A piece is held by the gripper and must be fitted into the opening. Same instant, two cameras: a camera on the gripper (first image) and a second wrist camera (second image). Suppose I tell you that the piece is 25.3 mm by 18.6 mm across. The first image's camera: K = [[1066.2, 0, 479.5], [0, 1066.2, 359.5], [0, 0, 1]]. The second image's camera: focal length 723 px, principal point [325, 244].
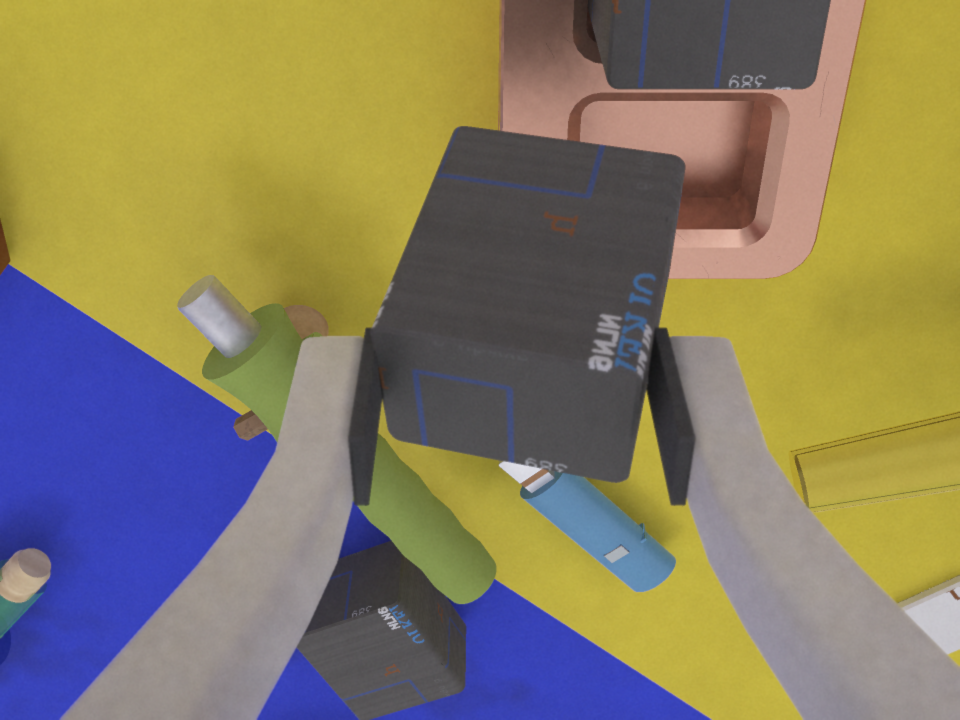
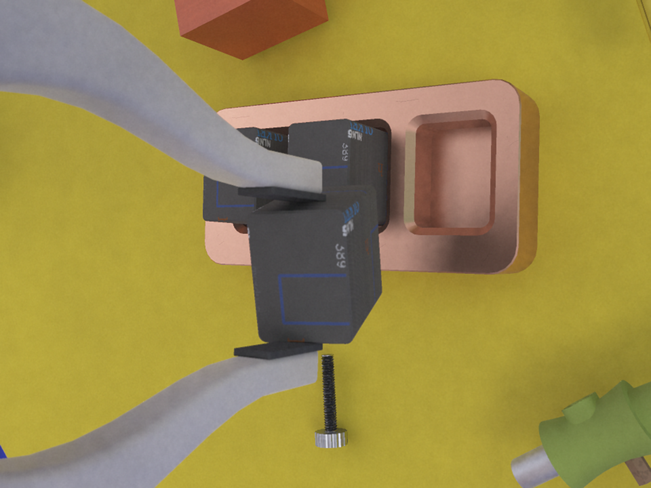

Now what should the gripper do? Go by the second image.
Swing the piece's back end 12° toward the top of the picture and 18° away from the viewer, pivoting on its leading end. Shift the piece 20 mm toward the top of the picture and 9 mm toward the viewer. Then slide it straight in.

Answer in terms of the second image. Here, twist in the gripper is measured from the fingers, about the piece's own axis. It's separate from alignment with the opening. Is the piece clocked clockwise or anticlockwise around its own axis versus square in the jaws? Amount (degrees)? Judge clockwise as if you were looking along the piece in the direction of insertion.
2° anticlockwise

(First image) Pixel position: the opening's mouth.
[672, 173]

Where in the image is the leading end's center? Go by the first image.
[565, 202]

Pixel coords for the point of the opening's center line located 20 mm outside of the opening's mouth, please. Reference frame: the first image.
[695, 241]

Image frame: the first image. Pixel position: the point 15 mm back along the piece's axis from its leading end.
[536, 299]

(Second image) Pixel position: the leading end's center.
[338, 242]

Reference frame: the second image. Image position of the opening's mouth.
[448, 173]

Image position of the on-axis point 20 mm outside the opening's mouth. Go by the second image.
[415, 164]

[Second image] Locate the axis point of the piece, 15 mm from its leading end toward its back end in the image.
[320, 258]

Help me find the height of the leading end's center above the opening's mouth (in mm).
33

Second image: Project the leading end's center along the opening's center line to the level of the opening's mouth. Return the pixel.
[402, 245]

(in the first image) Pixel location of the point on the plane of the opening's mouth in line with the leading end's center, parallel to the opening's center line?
[549, 91]
